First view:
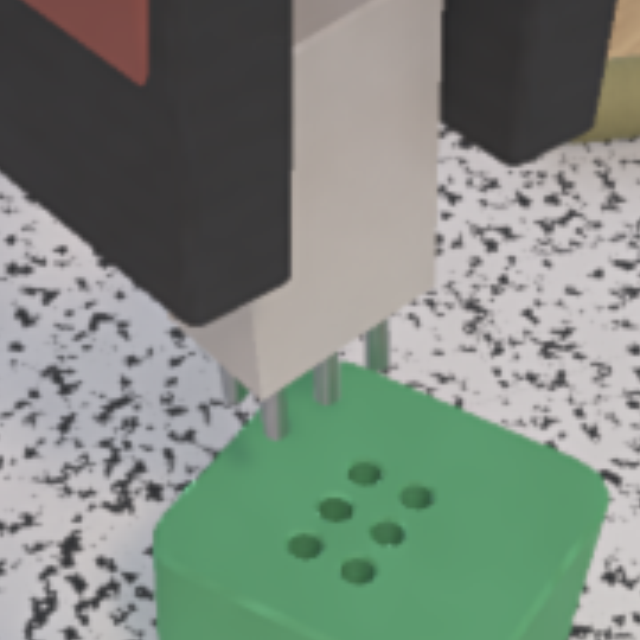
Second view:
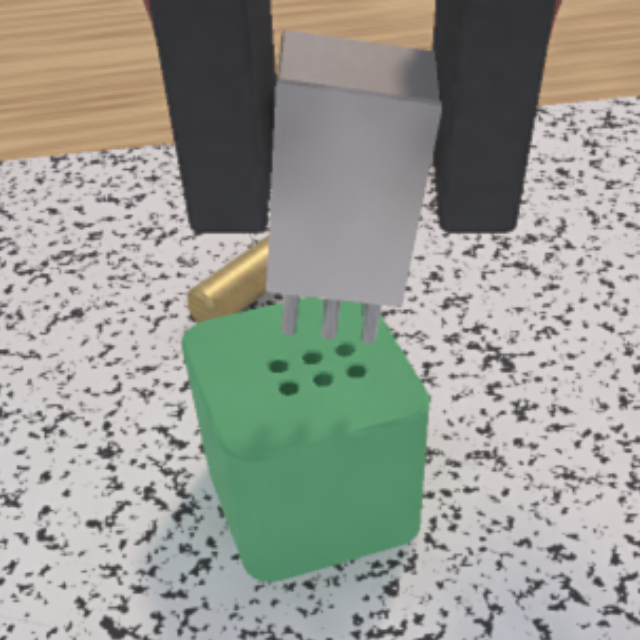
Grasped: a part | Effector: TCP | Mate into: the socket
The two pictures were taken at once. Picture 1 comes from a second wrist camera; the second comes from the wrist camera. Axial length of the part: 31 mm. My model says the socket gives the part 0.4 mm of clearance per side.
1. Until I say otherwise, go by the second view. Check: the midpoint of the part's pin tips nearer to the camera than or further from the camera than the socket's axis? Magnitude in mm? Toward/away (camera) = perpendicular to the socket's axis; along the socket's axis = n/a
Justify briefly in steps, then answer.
The second view: tip at (329, 321), socket at (317, 367)
The first view: tip at (306, 378), socket at (361, 518)
Let g be the gap along the axis, d the offset away from the second view's camera, and s the offset to the right in the second view
s ≈ 2.0 mm
In the second view it looks 5.6 mm out along the axis: 0.77 g + 0.63 d - 0.01 s = 5.6
In the first view it looks 10.1 mm out along the axis: 0.72 g - 0.46 d - 0.52 s = 10.1
Solving: g = 11.9 mm, d = -5.6 mm
=> Nearer, 5.6 mm

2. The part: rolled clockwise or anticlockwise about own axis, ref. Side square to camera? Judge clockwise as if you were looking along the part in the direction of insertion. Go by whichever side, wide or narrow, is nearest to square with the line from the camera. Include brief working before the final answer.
Across its tip, its midline runs from (284, 316) to (373, 326)
Square to the camera, that would run from (284, 315) to (373, 328)
So it's rolled about 3° anticlockwise
=> Anticlockwise

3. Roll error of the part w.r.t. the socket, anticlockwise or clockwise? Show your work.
Across its tip, its midline runs from (284, 316) to (373, 326)
Matched to the socket, that would run from (286, 326) to (370, 316)
So it's rolled about 20° clockwise
=> Clockwise

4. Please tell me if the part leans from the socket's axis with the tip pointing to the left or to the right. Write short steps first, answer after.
Tip at (329, 321)
30 mm back along its center line: (359, 71)
If it were straight, that would be at (317, 69)
The difference has a component of 42.0 px to the right
At about 9.92 px/mm, that's 42.0 / 9.92 = 4.2 mm
Its rear end leans asin(4.2 / 30) = 8° that way, so its tip points to the left
=> Left
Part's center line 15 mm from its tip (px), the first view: (293, 212)
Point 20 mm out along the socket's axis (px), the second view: (309, 239)
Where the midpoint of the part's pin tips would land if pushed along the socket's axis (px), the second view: (332, 393)
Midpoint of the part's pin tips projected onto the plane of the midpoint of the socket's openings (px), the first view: (299, 493)
